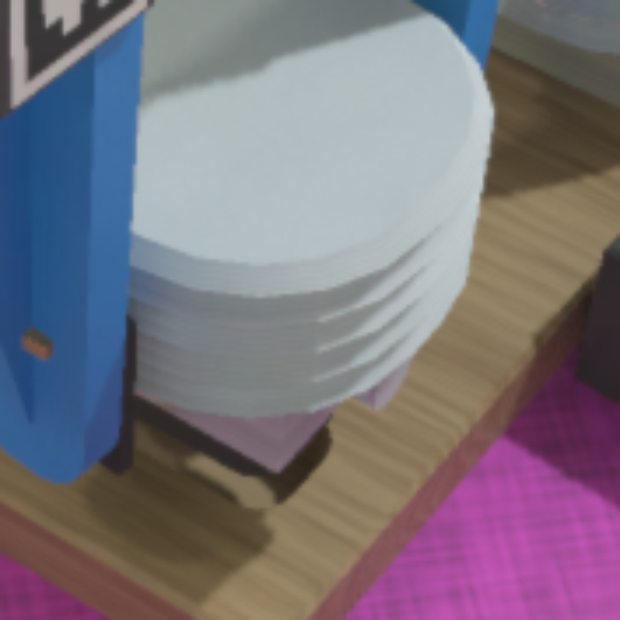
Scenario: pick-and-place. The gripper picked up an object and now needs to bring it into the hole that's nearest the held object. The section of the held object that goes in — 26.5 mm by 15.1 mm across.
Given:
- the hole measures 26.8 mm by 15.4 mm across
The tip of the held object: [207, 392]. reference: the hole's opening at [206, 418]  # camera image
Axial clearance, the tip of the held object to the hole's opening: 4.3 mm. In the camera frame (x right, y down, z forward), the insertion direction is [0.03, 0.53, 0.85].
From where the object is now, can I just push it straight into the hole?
Yes. It's lined up and straight, so slide it straight in.
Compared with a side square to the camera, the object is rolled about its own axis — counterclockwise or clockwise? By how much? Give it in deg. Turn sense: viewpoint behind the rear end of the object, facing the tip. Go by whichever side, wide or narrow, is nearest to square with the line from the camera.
Clockwise, 33 deg
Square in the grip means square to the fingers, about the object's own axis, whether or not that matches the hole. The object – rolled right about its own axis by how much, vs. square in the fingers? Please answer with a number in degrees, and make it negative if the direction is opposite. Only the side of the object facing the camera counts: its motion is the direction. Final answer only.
6
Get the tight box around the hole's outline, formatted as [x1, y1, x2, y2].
[64, 319, 349, 523]
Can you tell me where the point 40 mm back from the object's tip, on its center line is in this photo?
[224, 115]
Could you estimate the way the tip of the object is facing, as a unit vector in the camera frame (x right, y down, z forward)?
[0.03, 0.54, 0.84]
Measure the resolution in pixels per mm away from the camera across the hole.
7.2
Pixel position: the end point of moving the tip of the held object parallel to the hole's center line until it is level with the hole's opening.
[205, 418]
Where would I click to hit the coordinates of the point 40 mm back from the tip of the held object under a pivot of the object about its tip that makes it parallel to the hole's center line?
[223, 116]
